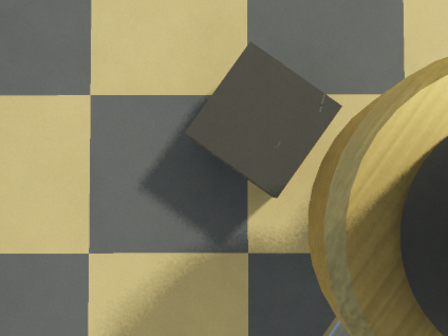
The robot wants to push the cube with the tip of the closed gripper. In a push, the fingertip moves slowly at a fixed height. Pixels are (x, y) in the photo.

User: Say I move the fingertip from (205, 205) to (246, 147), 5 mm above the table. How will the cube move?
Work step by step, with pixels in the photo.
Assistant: In the photo, it goes mostly up.
The center of mass is at (262, 125).
The push's line passes through the center of mass.
Pushing up, through the center of mass, slides it with almost no turn.
Answer: It slides along with almost no turn.
